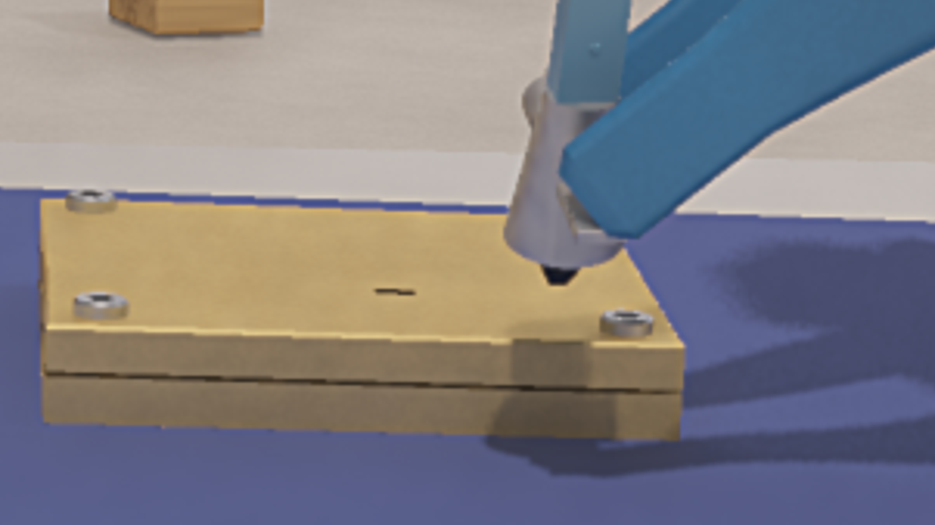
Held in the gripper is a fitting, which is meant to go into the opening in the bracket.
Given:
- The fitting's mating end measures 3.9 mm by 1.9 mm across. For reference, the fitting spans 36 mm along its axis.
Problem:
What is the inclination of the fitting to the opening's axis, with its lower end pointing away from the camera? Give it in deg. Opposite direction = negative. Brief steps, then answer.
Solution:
If it were straight, the fitting would be seen about 78° from end-on
It's seen about 57° from end-on
Its tail end leans 78 - 57 = 21° towards the camera, so its lower end points away from the camera
Final answer: 21

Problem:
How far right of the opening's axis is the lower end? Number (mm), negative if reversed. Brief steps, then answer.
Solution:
Lower end at (557, 283), opening at (394, 291)
Gap along the axis ≈ 9.8 mm
Pushed straight in, it lands at (551, 380)
Its miss has a component of 160.8 px right
Scale that way ≈ 9.79 px/mm
Offset = 160.8 / 9.79 = 16.4 mm
Final answer: 16.4

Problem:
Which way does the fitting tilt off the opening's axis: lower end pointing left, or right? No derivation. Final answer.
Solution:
left

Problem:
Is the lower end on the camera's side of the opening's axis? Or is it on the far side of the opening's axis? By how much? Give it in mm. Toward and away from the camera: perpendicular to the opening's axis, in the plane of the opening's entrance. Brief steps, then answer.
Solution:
Lower end at (557, 283), opening at (394, 291)
Gap along the axis ≈ 9.8 mm
Pushed straight in, it lands at (551, 380)
Its miss has a component of 79.5 px towards the camera
Scale that way ≈ 2.19 px/mm
Offset = 79.5 / 2.19 = 36.3 mm
Final answer: camera's side, 36.3 mm

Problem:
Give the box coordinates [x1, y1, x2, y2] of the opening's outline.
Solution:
[373, 288, 416, 294]

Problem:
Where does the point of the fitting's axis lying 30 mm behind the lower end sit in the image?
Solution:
(592, 18)

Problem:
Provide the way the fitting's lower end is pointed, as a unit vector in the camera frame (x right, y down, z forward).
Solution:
[-0.14, 0.81, 0.56]

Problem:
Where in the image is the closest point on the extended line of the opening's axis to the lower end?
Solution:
(399, 201)
